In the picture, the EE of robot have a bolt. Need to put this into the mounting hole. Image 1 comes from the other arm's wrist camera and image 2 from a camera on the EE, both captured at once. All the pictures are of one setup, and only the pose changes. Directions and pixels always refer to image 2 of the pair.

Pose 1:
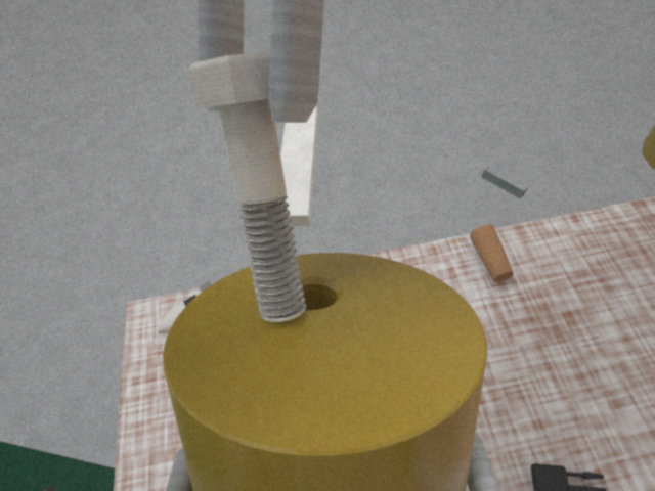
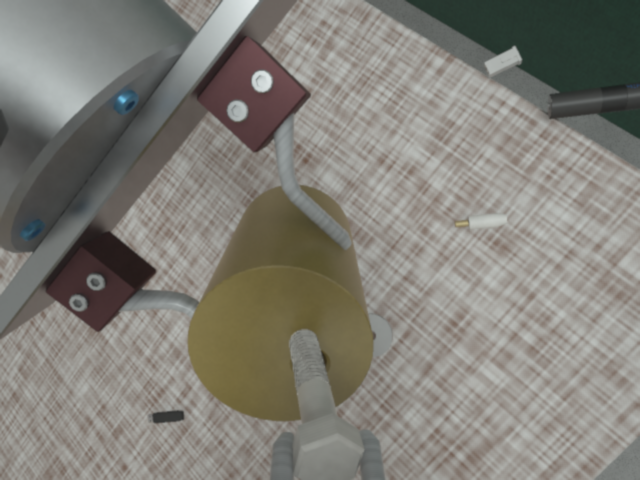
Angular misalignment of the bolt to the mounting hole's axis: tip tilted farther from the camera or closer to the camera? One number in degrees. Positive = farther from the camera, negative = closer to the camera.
0

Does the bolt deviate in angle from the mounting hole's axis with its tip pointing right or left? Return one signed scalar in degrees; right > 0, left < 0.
-9

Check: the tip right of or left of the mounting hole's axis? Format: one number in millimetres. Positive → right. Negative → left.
-1.6

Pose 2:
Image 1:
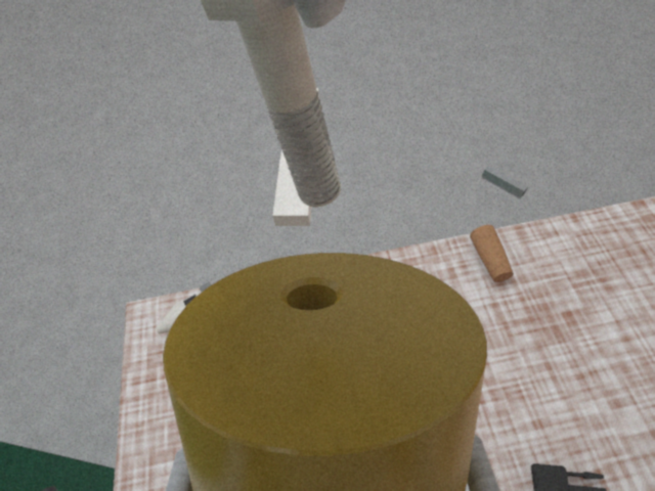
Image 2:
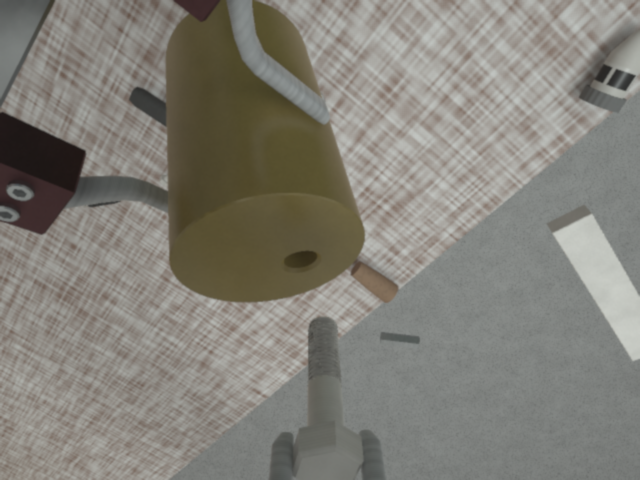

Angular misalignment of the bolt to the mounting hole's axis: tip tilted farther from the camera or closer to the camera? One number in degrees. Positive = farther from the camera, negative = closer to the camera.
27

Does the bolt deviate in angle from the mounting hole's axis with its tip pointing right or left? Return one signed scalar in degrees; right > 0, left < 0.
8

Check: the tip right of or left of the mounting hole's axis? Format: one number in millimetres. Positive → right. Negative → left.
1.5

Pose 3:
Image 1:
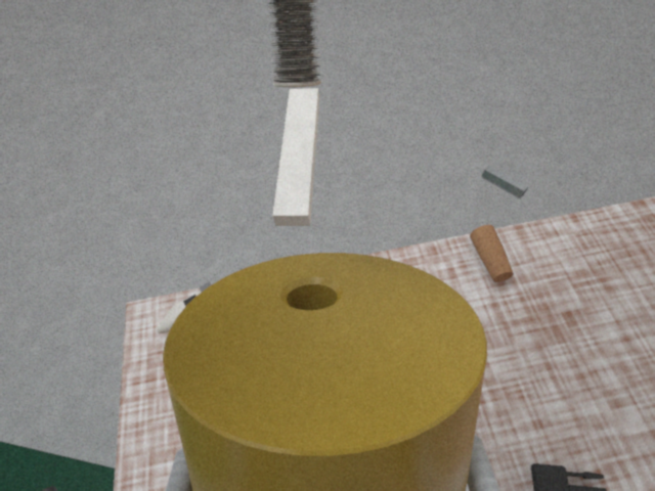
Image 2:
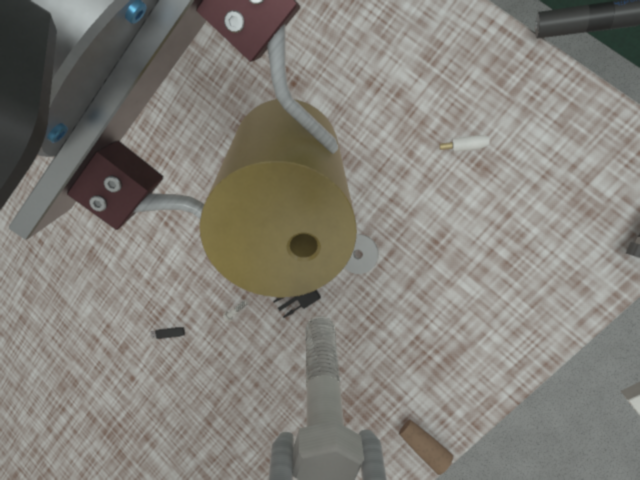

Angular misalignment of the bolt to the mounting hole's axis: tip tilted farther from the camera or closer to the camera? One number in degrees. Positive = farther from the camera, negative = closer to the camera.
0

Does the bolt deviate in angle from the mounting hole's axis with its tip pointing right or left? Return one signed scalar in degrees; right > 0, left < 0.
0

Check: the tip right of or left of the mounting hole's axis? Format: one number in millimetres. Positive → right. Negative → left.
3.1

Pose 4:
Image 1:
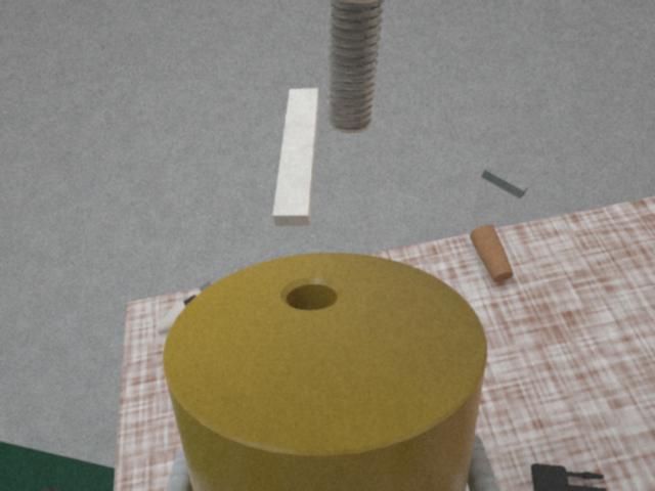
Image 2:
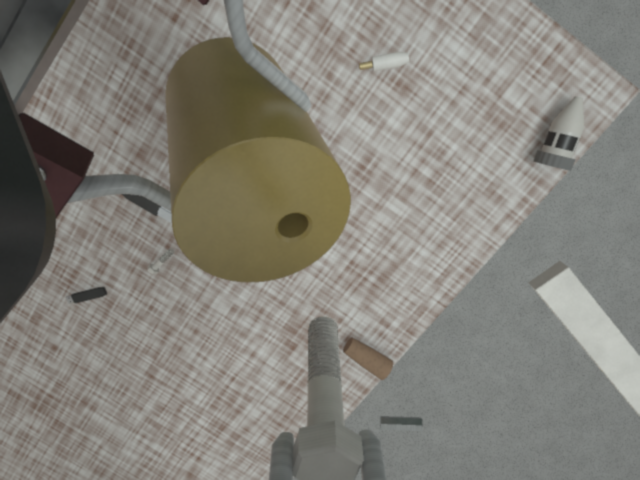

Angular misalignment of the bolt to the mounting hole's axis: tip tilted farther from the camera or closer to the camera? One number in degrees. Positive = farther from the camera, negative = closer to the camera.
14

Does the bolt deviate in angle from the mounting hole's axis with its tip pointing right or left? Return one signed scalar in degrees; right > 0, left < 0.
12

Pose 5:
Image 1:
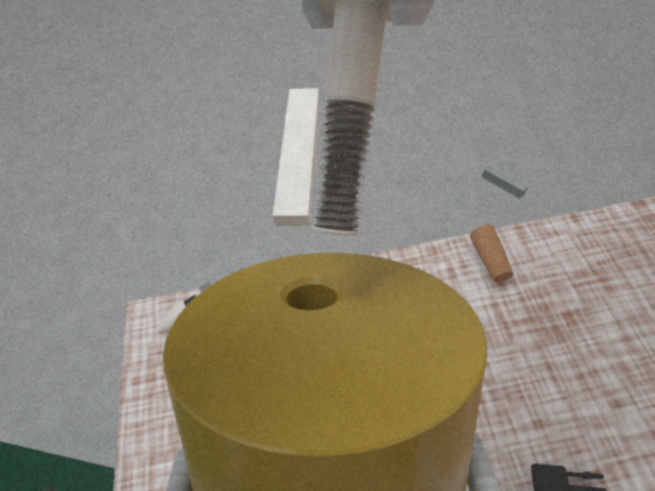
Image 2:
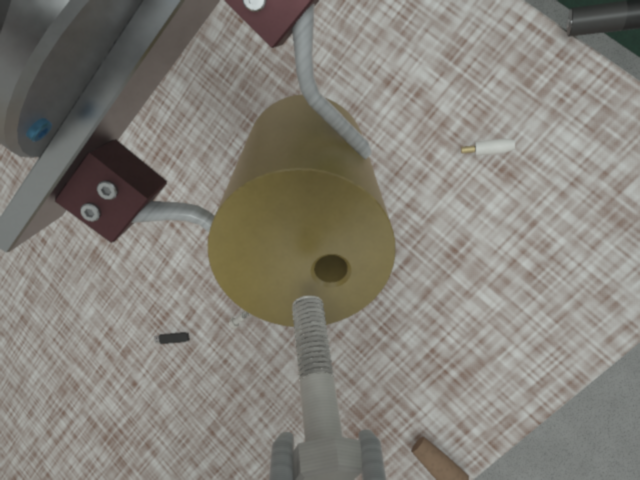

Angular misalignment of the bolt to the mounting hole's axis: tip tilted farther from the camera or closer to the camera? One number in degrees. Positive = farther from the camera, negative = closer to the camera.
-18

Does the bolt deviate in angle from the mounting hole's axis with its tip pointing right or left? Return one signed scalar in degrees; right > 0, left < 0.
-6

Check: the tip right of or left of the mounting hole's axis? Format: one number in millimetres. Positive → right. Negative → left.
-4.8
